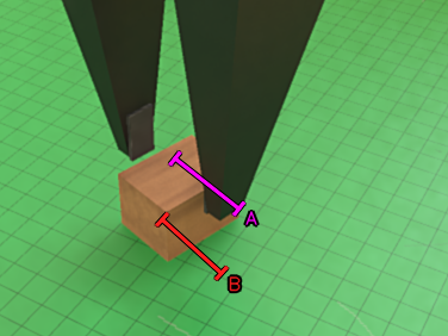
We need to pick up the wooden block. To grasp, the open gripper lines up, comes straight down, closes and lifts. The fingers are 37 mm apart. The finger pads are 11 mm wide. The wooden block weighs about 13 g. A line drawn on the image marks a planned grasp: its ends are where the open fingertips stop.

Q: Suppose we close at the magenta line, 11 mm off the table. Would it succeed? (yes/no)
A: yes
